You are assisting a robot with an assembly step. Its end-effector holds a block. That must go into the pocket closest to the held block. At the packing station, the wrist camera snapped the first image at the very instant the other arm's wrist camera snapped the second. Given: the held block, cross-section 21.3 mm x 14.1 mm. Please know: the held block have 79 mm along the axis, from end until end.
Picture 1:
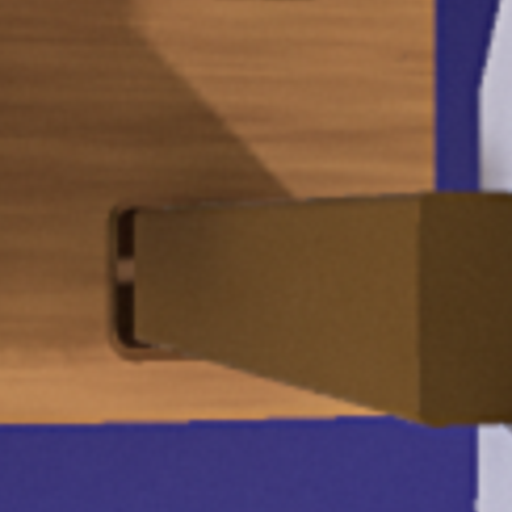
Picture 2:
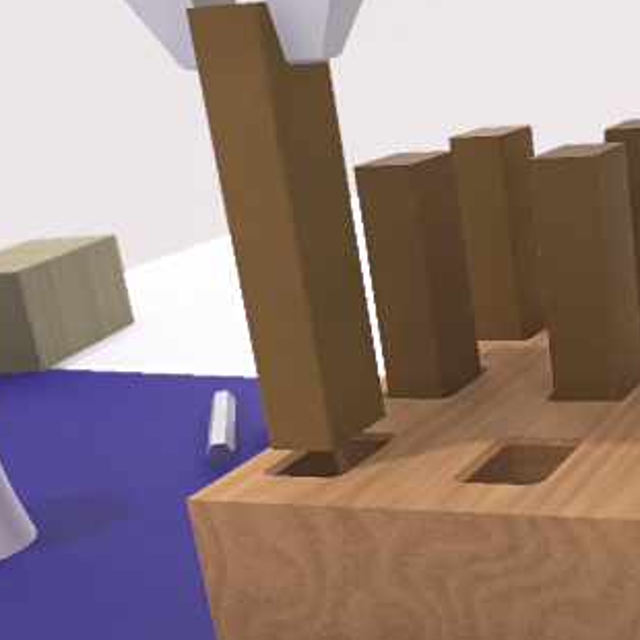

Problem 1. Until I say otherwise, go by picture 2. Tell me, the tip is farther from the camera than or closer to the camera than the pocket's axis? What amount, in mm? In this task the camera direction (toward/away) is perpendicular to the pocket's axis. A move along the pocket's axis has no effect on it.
0 mm
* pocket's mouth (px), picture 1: (219, 278)
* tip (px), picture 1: (231, 274)
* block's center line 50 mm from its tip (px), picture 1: (404, 291)
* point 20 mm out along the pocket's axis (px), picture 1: (273, 283)
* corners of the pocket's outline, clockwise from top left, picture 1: (119, 207), (317, 209), (316, 347), (118, 350)
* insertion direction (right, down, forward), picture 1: [-0.28, -0.01, 0.96]
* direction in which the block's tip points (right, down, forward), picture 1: [-0.28, -0.01, 0.96]
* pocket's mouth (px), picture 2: (331, 453)
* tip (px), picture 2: (330, 431)
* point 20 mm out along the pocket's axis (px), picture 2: (314, 355)
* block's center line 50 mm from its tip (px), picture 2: (284, 171)
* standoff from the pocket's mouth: 5 mm
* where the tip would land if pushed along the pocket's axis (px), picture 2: (333, 453)
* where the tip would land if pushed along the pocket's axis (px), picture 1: (219, 274)

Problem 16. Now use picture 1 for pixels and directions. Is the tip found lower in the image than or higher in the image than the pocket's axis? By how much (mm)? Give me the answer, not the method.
higher, 1 mm

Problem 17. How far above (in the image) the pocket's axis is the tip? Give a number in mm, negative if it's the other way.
1
